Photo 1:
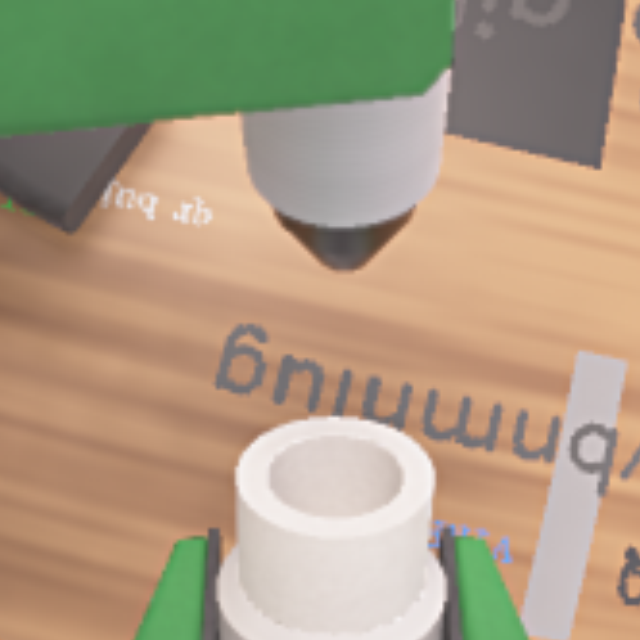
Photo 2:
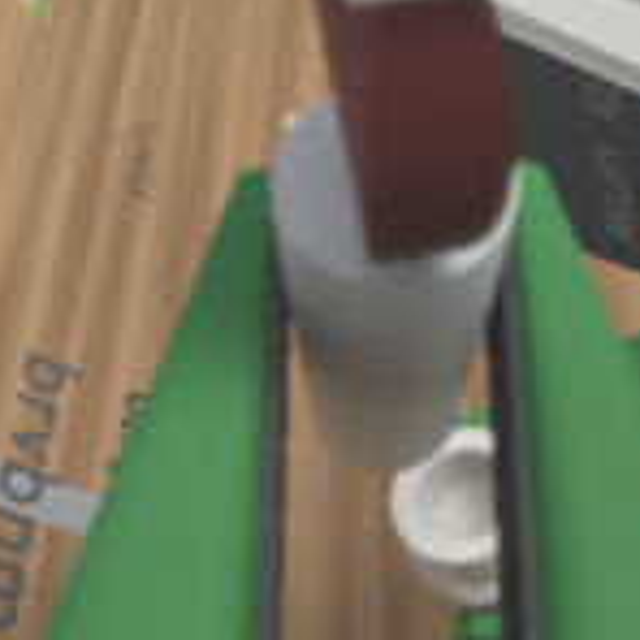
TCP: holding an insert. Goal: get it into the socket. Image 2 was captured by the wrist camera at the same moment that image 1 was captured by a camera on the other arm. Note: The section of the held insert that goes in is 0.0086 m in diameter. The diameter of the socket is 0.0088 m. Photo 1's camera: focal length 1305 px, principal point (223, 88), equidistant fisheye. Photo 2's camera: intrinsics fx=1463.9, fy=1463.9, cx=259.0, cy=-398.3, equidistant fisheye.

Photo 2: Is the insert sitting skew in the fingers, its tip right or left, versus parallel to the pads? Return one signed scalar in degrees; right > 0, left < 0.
0.0
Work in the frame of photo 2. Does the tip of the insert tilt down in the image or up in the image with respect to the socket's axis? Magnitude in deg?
0.3° down
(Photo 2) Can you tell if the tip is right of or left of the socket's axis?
left
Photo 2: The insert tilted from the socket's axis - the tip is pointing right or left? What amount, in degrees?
17.6° left
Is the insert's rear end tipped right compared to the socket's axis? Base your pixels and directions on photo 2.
yes
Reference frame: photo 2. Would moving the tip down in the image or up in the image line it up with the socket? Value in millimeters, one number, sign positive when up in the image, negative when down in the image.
0
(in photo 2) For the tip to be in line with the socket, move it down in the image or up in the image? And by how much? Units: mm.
0 mm
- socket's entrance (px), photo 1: (335, 473)
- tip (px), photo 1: (344, 250)
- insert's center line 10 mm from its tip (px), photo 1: (342, 125)
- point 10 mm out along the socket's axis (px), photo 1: (338, 344)
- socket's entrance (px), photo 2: (463, 494)
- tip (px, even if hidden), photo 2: (381, 444)
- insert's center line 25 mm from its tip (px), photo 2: (389, 302)
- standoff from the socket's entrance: 15 mm
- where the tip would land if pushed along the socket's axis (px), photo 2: (430, 500)
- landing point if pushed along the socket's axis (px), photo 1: (339, 447)
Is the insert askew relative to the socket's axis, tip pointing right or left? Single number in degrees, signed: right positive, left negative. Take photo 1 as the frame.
1.3
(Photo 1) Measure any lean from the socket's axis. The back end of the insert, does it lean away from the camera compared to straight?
No
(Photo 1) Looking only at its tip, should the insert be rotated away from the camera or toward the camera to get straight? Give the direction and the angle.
Toward the camera, 17.6°
